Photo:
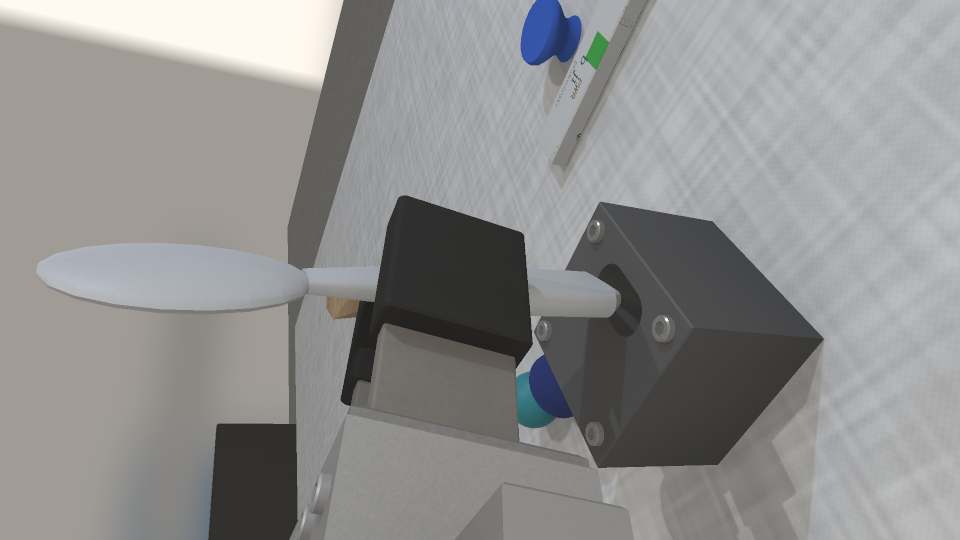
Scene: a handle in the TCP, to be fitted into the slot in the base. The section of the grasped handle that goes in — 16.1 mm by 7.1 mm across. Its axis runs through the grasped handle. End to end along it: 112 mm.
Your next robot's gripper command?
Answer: Swing the handle's tail end 3° toward the top of the picture and 4° away from the viewer, pivoting on its leading end. Roll it 17° clockwise, as seen from its tail end. Shift the handle 3.0 mm toward the viewer. Then push it straight in.
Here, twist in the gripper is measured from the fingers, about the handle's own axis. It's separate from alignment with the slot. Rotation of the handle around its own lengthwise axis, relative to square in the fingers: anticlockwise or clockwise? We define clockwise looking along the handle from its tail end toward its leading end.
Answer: Anticlockwise
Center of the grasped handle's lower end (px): (608,294)
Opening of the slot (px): (617,299)
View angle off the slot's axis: 54°
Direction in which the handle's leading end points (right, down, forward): [0.88, 0.05, 0.47]
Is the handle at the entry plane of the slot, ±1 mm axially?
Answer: Yes
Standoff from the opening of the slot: 0.6 mm
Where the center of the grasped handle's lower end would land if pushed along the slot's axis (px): (610,294)
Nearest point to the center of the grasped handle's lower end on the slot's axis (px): (615,299)
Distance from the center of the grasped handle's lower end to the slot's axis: 3.2 mm
